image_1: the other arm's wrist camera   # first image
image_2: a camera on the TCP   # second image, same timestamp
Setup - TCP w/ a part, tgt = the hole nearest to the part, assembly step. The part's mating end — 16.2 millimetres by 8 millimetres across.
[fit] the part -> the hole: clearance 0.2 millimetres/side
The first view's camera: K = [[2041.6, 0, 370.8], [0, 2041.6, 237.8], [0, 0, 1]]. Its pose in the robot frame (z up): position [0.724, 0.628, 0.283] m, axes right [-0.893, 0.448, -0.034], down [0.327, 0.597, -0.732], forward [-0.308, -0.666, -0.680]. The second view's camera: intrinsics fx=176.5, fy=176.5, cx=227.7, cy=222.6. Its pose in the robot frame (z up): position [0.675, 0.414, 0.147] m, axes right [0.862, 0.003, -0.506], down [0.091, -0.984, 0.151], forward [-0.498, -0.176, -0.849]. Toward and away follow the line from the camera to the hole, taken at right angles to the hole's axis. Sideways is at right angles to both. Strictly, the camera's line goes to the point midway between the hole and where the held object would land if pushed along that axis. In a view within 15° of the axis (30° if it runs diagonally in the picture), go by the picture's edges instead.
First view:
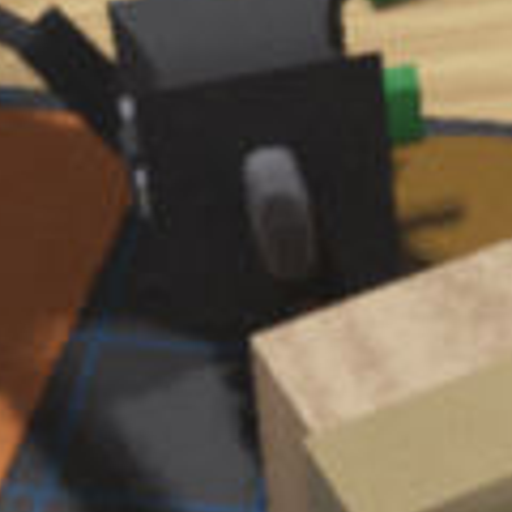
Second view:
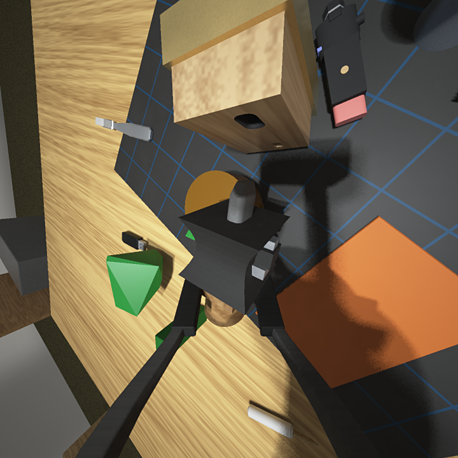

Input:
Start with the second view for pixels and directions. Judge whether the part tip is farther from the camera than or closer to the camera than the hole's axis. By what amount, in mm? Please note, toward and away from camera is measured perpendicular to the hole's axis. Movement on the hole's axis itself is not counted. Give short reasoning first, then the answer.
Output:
The second view: tip at [245, 181], hole at [250, 122]
The first view: tip at [294, 252], hole at [369, 377]
Let g be the gap along the axis, d the offset away from the second view's camera, and s the offset to the right in the second view
s ≈ -1.5 mm
In the second view it looks 23.3 mm out along the axis: 0.94 g + 0.33 d = 23.3
In the first view it looks 22.0 mm out along the axis: 0.78 g - 0.62 d - 0.03 s = 22.0
Solving: g = 25.8 mm, d = -2.9 mm
=> 2.9 mm closer
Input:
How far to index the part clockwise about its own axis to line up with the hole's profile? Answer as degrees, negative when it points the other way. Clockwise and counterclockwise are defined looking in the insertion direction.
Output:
0
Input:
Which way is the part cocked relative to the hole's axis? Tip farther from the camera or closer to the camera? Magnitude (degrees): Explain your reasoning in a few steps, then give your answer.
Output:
If it were straight, the part would be seen about 87° from end-on
It's seen about 101° from end-on
Its tail end leans 101 - 87 = 14° farther from the camera, so its tip points closer to the camera
=> 14 degrees closer
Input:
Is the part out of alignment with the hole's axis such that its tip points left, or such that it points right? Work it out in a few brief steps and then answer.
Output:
Tip at [245, 181]
50 mm back along its center line: [231, 268]
If it were straight, that would be at [243, 283]
The difference has a component of 13.2 px left
At about 1.86 px/mm, that's 13.2 / 1.86 = 7.1 mm
Its tail end leans asin(7.1 / 50) = 8° that way, so its tip points right
=> right
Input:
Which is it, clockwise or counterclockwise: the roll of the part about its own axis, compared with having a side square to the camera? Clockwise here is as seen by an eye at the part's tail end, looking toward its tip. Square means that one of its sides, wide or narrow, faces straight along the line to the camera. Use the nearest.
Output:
counterclockwise
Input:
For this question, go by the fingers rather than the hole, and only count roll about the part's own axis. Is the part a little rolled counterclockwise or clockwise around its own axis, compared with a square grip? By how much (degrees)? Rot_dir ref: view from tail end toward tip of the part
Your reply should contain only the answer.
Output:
32 degrees counterclockwise
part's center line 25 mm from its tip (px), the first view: [264, 169]
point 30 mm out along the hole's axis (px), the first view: [282, 252]
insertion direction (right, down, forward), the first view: [0.45, 0.60, -0.67]
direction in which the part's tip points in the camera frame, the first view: [0.22, 0.53, -0.82]
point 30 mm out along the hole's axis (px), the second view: [248, 191]
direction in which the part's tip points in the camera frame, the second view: [0.12, -0.90, -0.42]
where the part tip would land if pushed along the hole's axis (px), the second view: [246, 119]
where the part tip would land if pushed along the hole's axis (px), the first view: [370, 360]
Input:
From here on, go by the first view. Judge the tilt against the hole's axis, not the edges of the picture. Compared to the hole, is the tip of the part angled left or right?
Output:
Left.
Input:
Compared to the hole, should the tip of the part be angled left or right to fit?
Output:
Right.
